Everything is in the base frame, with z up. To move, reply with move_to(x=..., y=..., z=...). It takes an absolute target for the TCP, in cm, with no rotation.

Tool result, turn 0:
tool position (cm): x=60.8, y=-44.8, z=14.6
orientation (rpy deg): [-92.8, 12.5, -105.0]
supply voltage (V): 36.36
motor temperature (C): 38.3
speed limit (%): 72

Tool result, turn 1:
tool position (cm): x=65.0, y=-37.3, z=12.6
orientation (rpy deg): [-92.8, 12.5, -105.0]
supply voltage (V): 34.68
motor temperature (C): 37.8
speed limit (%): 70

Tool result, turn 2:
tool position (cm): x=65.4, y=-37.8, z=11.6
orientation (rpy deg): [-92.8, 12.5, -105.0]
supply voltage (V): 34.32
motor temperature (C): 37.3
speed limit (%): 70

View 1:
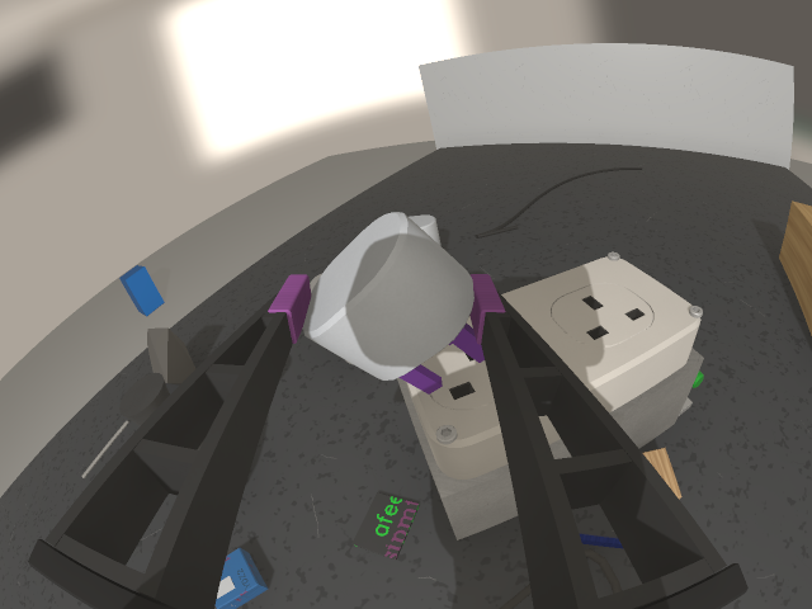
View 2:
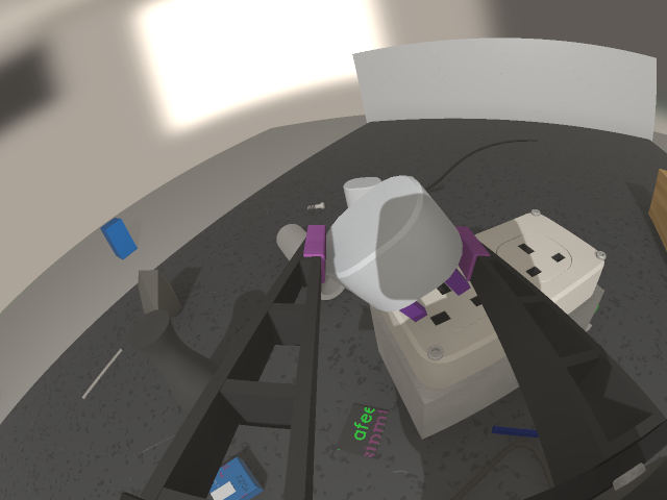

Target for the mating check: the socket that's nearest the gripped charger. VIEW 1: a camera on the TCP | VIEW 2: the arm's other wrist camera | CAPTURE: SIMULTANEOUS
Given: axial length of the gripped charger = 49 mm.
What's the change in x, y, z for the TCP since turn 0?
x=4.6, y=7.0, z=-3.0

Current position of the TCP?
x=65.4, y=-37.8, z=11.6

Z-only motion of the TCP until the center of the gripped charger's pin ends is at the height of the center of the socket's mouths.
move_to(x=65.4, y=-37.8, z=10.6)
